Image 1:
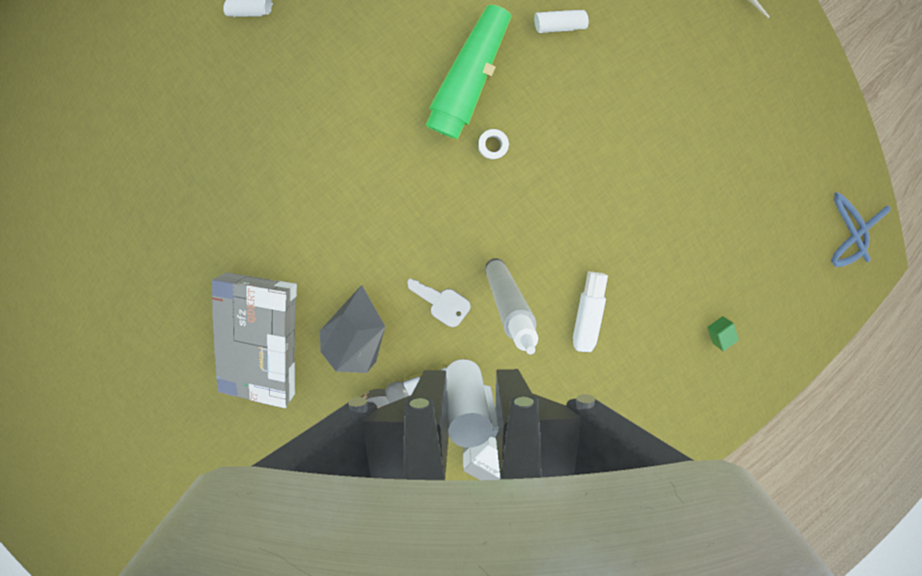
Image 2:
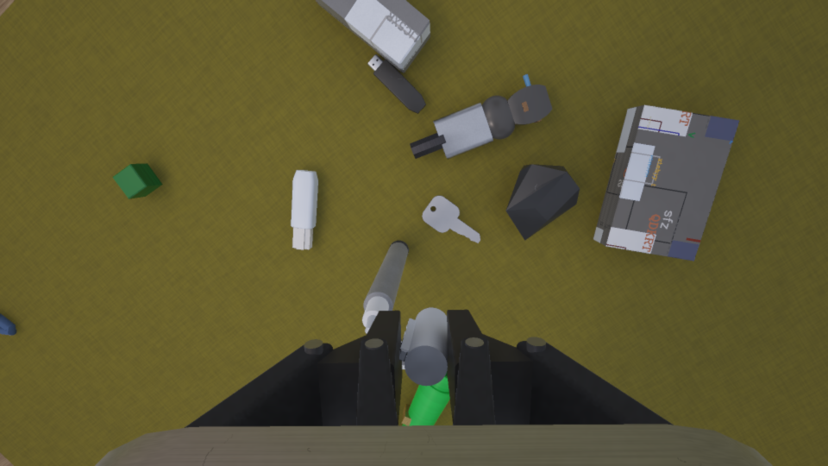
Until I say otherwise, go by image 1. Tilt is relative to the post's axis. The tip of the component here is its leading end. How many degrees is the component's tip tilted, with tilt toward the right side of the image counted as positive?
-2°
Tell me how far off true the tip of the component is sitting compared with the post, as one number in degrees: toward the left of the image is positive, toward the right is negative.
2°
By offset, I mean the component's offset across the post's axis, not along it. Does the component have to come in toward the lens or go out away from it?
in
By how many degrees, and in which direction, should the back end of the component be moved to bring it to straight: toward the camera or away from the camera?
3°, toward the camera
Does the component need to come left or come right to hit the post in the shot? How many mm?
Right, 24.9 mm
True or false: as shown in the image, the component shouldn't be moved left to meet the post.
True
